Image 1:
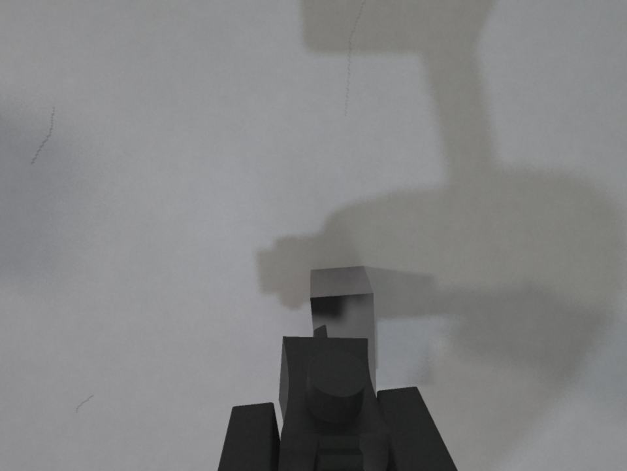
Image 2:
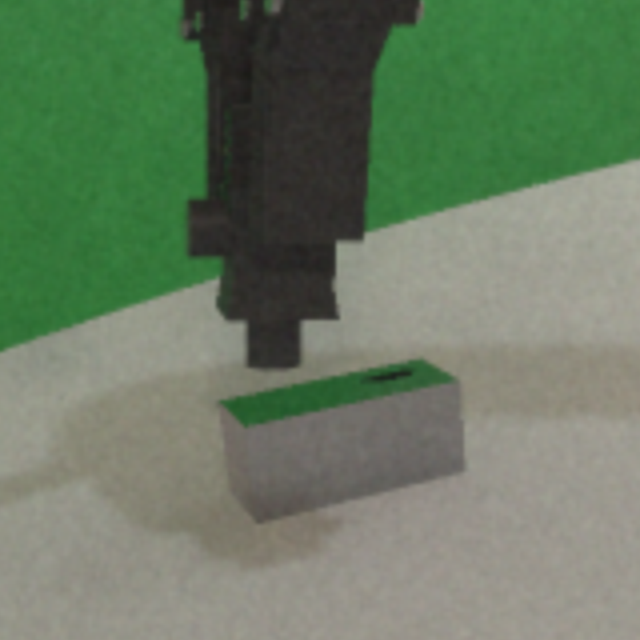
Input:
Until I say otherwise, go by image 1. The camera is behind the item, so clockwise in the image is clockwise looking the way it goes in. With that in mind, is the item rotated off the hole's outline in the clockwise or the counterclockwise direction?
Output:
It's rotated off in the clockwise direction.
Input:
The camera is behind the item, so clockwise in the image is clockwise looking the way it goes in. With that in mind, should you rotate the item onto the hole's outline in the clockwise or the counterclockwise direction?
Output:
Rotate it in the counterclockwise direction.
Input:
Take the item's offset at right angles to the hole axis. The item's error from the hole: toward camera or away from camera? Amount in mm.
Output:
Toward camera, 29.2 mm.
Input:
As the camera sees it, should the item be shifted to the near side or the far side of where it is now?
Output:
the far side
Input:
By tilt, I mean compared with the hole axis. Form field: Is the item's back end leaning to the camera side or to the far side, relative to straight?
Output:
The back end leans 8° to the far side.
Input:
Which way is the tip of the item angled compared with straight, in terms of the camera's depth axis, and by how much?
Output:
Toward the camera, 8°
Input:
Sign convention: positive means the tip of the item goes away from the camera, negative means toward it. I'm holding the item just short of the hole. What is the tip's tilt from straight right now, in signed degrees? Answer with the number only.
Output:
-8
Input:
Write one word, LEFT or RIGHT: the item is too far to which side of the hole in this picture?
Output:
LEFT
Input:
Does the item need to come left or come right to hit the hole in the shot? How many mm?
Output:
Right, 9.3 mm
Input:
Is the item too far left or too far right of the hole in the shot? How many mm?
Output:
Left, 9.3 mm
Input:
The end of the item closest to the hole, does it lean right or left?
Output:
It leans left.
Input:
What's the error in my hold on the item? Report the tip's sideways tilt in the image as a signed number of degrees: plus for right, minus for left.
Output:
-3°
